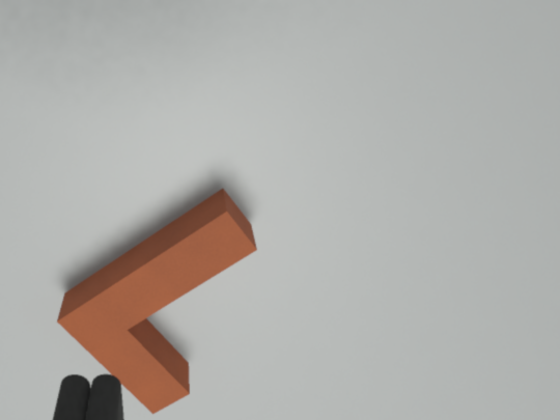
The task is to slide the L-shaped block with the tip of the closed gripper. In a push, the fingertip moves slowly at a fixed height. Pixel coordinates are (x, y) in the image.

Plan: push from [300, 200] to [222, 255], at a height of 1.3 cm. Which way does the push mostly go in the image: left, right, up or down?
left

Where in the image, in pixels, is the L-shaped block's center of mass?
[149, 303]

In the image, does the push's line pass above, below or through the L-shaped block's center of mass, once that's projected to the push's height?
Through it

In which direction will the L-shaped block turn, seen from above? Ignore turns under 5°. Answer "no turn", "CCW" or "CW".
no turn
